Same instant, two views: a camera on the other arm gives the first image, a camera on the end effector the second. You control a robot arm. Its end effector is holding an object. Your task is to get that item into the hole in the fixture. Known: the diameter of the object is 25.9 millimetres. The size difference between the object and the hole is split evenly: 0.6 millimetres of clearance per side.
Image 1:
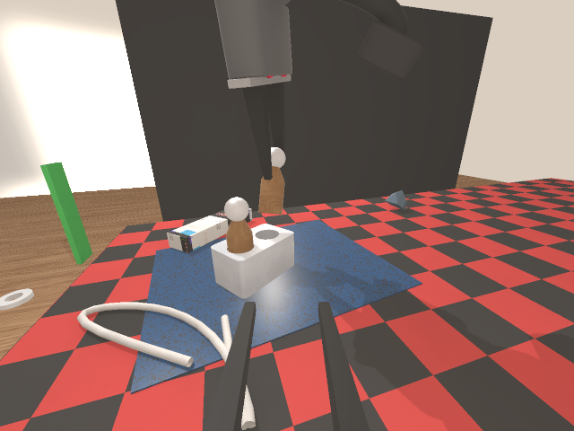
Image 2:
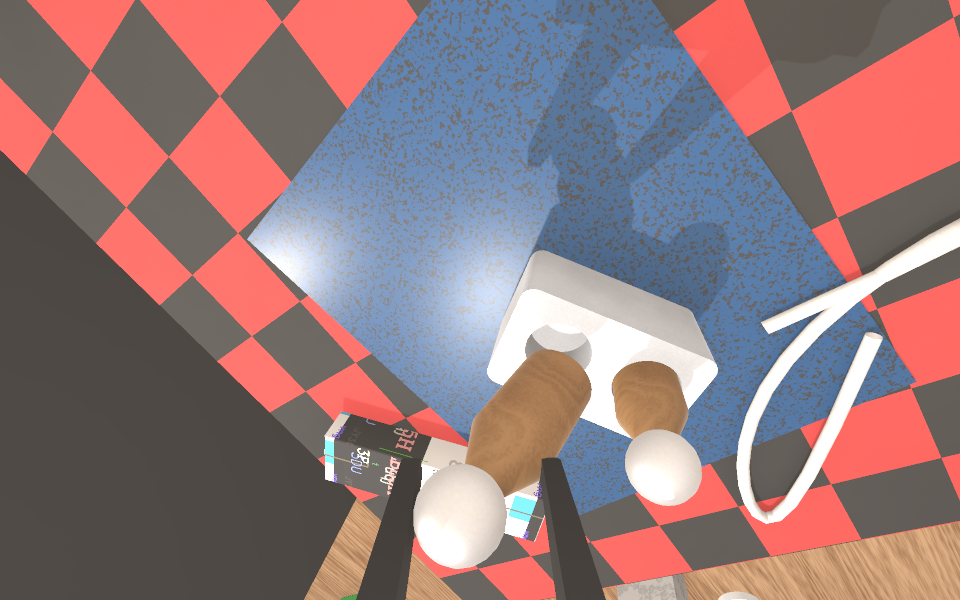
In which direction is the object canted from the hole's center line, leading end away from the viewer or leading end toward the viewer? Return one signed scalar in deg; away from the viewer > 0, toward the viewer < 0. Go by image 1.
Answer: -19

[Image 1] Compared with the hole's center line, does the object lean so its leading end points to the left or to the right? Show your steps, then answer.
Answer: Leading end at (270, 213)
50 mm back along its center line: (274, 167)
If it were straight, that would be at (267, 167)
The difference has a component of 6.6 px to the right
At about 0.95 px/mm, that's 6.6 / 0.95 = 6.9 mm
Its rear end leans asin(6.9 / 50) = 8° that way, so its leading end points to the left
So: Left

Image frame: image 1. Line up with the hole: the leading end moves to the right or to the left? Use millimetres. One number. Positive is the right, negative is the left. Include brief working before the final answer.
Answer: Leading end at (270, 213), hole at (267, 234)
Gap along the axis ≈ 25.3 mm
Pushed straight in, it lands at (271, 234)
Its miss has a component of 4.1 px to the right
Scale that way ≈ 0.89 px/mm
Offset = 4.1 / 0.89 = 4.6 mm
So: -4.6

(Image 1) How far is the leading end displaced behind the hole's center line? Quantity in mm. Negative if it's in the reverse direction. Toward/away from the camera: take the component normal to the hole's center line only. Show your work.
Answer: Image 1: leading end at (270, 213), hole at (267, 234)
Image 2: leading end at (556, 380), hole at (558, 352)
Let g be the gap along the axis, d the offset away from image 1's camera, and s the offset to the right in image 1
s ≈ 4.6 mm
In image 1 it looks 22.2 mm out along the axis: 0.91 g + 0.41 d = 22.2
In image 2 it looks 0.2 mm across the axis (right is positive): -0.91 d - 0.41 s = 0.2
Solving: g = 25.4 mm, d = -2.3 mm
So: -2.3

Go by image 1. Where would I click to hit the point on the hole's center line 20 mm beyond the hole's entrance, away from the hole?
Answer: (266, 217)

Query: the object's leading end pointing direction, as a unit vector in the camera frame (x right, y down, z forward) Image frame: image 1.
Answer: [-0.08, 1.00, 0.00]

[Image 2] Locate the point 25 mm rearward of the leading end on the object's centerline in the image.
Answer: (524, 425)

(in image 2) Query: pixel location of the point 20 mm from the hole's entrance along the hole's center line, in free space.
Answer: (555, 382)

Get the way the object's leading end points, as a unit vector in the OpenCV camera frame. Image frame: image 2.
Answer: [0.53, -0.41, 0.74]

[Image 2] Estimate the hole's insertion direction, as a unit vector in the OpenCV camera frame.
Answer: [0.20, -0.46, 0.87]

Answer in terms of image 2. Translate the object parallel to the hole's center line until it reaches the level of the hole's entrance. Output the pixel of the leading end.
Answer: (559, 341)
